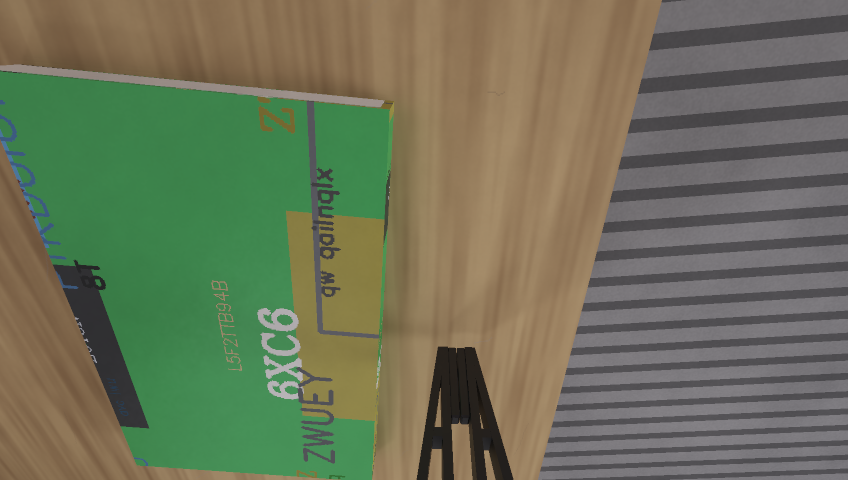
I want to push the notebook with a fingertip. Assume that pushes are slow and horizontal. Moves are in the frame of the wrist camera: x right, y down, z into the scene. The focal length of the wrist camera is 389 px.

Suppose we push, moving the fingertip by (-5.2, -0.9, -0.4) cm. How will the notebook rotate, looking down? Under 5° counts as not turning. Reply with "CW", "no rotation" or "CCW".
no rotation
